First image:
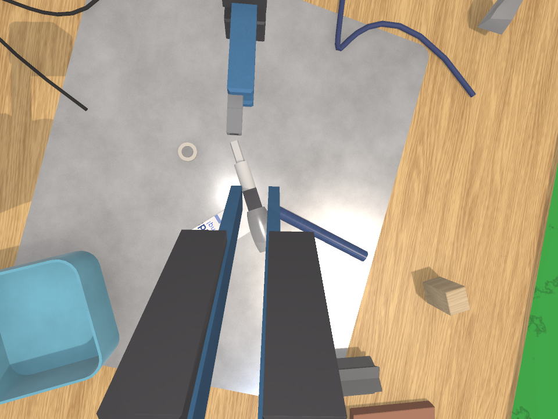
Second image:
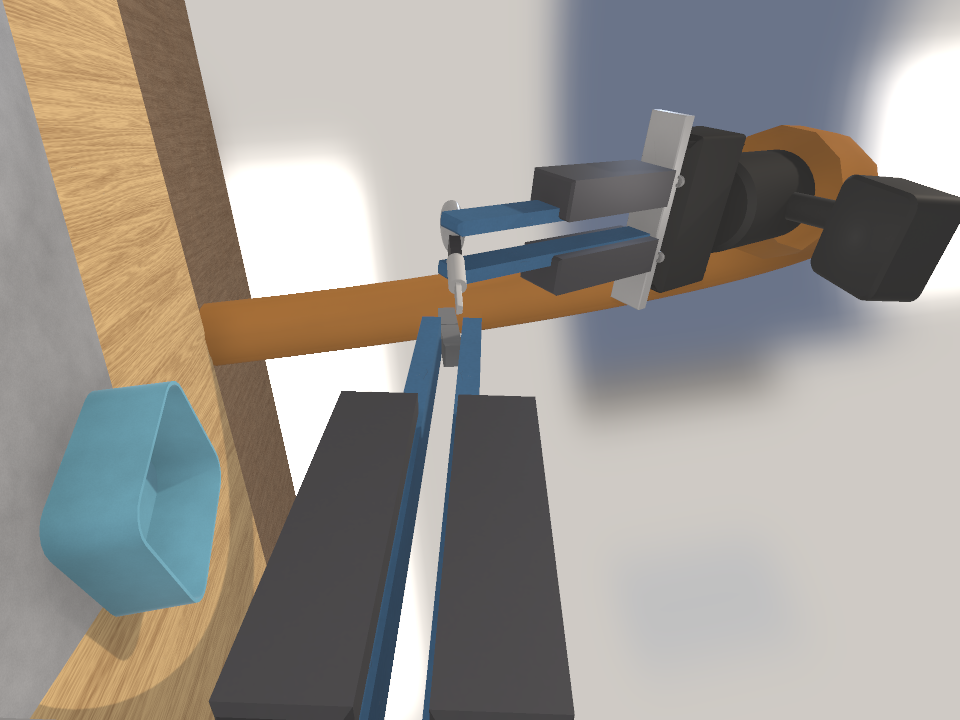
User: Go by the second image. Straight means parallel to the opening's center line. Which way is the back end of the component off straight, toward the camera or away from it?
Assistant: Toward the camera, by 19°.

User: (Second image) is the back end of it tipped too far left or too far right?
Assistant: right

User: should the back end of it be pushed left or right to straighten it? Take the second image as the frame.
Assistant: left

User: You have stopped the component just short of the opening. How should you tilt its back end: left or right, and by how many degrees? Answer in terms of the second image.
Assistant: Left, 5°

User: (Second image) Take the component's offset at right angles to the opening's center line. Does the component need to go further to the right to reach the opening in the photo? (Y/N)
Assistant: N
